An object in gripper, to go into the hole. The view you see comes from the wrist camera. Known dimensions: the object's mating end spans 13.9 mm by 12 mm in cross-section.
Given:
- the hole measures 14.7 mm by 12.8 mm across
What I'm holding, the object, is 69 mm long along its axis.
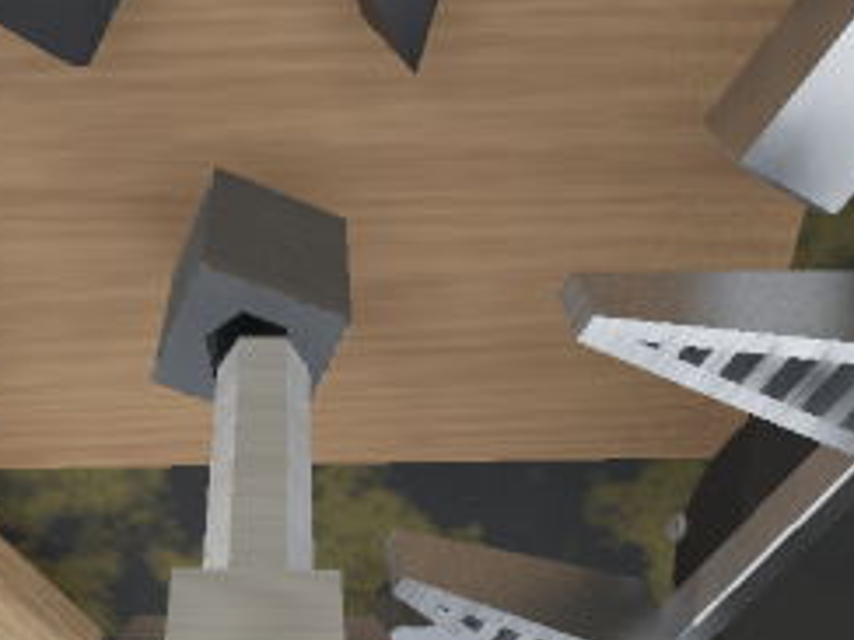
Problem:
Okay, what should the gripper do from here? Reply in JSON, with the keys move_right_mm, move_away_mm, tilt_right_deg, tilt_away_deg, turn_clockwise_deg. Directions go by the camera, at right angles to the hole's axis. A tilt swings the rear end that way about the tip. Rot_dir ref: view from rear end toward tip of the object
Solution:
{"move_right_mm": -2.3, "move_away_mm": 0.0, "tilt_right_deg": -1, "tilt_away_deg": -7, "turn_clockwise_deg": 22}

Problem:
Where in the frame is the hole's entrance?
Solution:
(249, 353)

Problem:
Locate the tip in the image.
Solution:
(263, 368)

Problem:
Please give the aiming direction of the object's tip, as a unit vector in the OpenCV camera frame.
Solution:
[0.02, -0.71, 0.70]

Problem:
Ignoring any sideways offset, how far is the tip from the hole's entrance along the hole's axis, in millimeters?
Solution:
4 mm

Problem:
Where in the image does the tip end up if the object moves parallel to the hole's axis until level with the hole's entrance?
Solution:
(263, 354)
